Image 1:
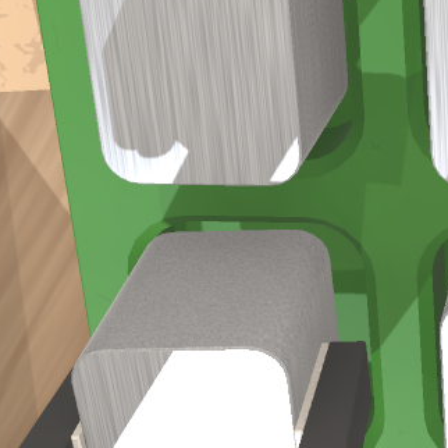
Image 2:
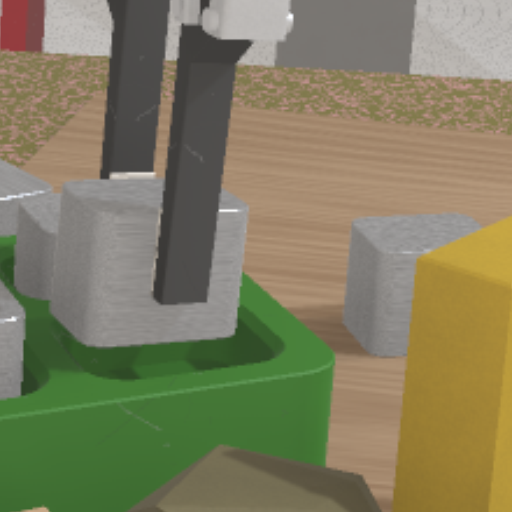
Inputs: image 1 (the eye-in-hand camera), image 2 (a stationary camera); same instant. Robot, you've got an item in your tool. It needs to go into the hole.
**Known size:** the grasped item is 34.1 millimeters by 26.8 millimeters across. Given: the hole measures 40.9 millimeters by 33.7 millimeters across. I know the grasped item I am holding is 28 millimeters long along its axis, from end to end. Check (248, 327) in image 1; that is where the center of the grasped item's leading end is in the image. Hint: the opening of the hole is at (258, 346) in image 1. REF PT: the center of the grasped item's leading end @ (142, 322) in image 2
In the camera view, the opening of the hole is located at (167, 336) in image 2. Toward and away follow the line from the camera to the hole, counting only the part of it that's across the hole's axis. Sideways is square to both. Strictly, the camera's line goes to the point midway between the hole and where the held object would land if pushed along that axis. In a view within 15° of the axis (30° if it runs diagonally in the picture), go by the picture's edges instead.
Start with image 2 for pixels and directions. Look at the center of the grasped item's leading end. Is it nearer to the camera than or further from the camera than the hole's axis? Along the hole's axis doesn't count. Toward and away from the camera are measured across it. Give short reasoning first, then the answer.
Image 2: leading end at (142, 322), hole at (167, 336)
Image 1: leading end at (248, 327), hole at (258, 346)
Let g be the gap along the axis, d the offset away from image 2's camera, and s the offset to the right in image 2
s ≈ -5.4 mm
In image 2 it looks 2.7 mm out along the axis: 0.92 g + 0.39 d = 2.7
In image 1 it looks -2.7 mm across the axis (right is positive): 0.99 d + 0.11 s = -2.7
Solving: g = 3.8 mm, d = -2.1 mm
So: Nearer

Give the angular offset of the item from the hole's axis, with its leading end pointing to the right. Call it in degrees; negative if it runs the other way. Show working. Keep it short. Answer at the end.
Leading end at (142, 322)
20 mm back along its center line: (152, 230)
If it were straight, that would be at (148, 232)
The difference has a component of 3.1 px to the right
At about 4.86 px/mm, that's 3.1 / 4.86 = 0.6 mm
Its tail end leans asin(0.6 / 20) = 2° that way, so its leading end points to the left
So: -2

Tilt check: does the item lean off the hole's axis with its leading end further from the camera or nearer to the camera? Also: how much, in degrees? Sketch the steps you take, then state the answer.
Leading end at (142, 322)
20 mm back along its center line: (152, 230)
If it were straight, that would be at (148, 232)
The difference has a component of 2.2 px further from the camera
At about 1.62 px/mm, that's 2.2 / 1.62 = 1.4 mm
Its tail end leans asin(1.4 / 20) = 4° that way, so its leading end points nearer to the camera
So: Nearer, 4°

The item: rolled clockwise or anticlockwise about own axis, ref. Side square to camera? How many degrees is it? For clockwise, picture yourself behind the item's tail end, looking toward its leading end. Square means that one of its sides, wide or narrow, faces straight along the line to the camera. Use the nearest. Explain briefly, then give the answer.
Across its leading end, its midline runs from (64, 328) to (217, 316)
Square to the camera, that would run from (60, 317) to (223, 327)
So it's rolled about 23° anticlockwise
So: Anticlockwise, 23°

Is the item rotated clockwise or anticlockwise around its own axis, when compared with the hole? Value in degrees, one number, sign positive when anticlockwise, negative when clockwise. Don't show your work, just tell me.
1
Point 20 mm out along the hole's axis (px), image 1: (215, 429)
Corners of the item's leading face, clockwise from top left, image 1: (140, 231), (327, 227), (348, 417), (175, 421)
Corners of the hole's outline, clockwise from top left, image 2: (48, 318), (226, 297), (288, 354), (101, 380)
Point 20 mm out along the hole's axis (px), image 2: (174, 247)
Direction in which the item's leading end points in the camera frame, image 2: [-0.12, 0.99, 0.11]
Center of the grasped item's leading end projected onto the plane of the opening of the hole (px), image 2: (141, 339)
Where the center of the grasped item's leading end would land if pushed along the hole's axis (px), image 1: (256, 313)

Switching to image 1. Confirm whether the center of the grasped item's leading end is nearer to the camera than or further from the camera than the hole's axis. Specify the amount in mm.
Nearer, 5.1 mm

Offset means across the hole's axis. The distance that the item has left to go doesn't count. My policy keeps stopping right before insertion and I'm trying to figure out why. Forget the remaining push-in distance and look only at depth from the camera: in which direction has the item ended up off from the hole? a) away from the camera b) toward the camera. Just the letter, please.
b
